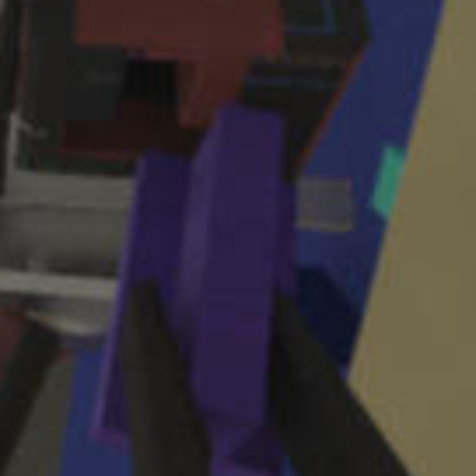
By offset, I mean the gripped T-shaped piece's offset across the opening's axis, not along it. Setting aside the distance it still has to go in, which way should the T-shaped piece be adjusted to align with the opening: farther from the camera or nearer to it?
Nearer
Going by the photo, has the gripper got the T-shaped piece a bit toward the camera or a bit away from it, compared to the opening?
A bit away from the camera, 7 mm.
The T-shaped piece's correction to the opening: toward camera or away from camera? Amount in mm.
Toward camera, 7 mm.
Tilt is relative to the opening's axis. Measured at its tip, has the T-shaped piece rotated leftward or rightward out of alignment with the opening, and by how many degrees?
Rightward, 9°
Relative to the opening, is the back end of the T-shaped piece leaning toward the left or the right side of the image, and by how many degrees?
Toward the left side, 9 degrees
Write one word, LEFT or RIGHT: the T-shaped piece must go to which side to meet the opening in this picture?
LEFT
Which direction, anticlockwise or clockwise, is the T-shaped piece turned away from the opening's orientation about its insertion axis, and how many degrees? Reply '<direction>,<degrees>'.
clockwise,4
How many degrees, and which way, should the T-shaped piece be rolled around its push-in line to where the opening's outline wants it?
4° counterclockwise.
